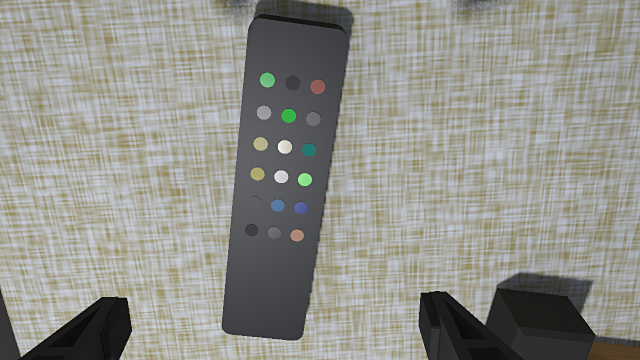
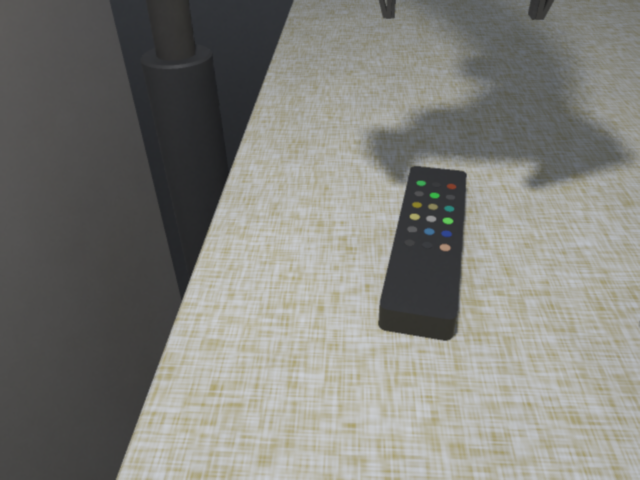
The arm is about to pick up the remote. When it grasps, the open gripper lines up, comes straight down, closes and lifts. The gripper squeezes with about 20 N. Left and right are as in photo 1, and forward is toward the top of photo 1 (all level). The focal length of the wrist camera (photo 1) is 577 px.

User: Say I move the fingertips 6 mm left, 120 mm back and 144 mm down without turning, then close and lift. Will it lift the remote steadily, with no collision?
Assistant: No.
